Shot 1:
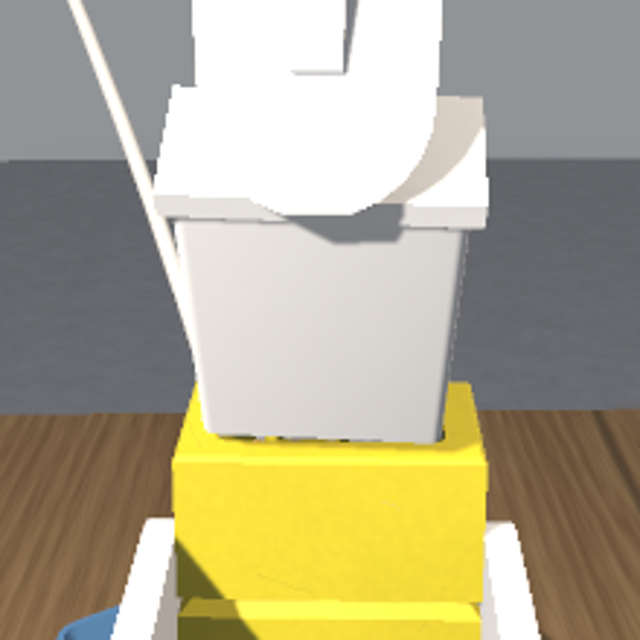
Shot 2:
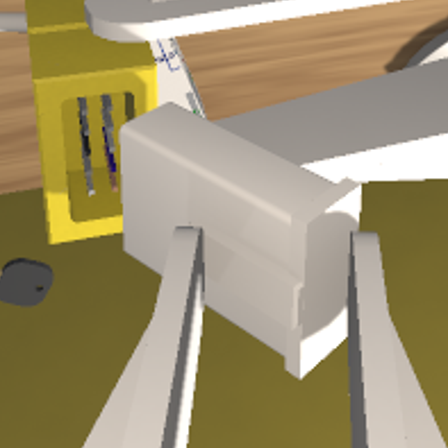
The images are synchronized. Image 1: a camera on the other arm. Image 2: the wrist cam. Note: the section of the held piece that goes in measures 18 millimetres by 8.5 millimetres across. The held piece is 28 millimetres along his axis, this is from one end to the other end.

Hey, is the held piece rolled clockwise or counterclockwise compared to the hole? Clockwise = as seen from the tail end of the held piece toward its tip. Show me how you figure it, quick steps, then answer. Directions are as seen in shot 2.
Across its tip, its midline runs from x=120, y=191 to x=172, y=161
Matched to the hole, that would run from x=120, y=192 to x=172, y=160
So it's rolled about 2° clockwise
Answer: clockwise
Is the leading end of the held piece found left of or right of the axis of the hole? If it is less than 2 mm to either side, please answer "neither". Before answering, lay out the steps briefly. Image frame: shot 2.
Tip at x=147, y=176, hole at x=101, y=158
Gap along the axis ≈ 4.5 mm
Pushed straight in, it lands at x=141, y=155
Its miss has a component of 39.7 px right
Scale that way ≈ 8.21 px/mm
Offset = 39.7 / 8.21 = 4.8 mm
Answer: right
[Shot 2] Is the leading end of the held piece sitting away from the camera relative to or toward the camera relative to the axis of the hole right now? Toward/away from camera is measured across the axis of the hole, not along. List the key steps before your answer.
Shot 2: tip at x=147, y=176, hole at x=101, y=158
Shot 1: tip at x=324, y=391, hole at x=331, y=416
Let g be the gap along the axis, d the offset away from shot 2's camera, and s the offset to the right in shot 2
s ≈ 4.8 mm
In shot 2 it looks 3.3 mm out along the axis: 0.57 g + 0.82 d - 0.03 s = 3.3
In shot 1 it looks 1.9 mm out along the axis: 0.9 g - 0.05 d - 0.44 s = 1.9
Solving: g = 4.5 mm, d = 1.1 mm
Answer: away
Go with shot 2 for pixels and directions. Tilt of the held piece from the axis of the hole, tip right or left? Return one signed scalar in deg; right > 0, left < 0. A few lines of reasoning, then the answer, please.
Tip at x=147, y=176
20 mm back along its center line: x=271, y=248
If it were straight, that would be at x=176, y=289
The difference has a component of 104.3 px right
At about 9.53 px/mm, that's 104.3 / 9.53 = 10.9 mm
Its tail end leans asin(10.9 / 20) = 33° that way, so its tip points left
Answer: -33
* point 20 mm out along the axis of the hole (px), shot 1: x=331, y=182
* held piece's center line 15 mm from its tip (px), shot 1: x=324, y=275
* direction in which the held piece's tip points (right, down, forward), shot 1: [0.00, 0.67, 0.74]
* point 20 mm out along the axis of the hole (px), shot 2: x=122, y=265
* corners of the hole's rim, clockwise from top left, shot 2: x=60, y=99, x=133, y=90, x=140, y=212, x=70, y=223
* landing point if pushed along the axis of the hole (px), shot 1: x=324, y=444
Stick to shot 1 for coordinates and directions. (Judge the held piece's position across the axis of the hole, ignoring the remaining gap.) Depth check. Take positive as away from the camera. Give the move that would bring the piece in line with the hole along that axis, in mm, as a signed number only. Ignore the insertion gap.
+4.9
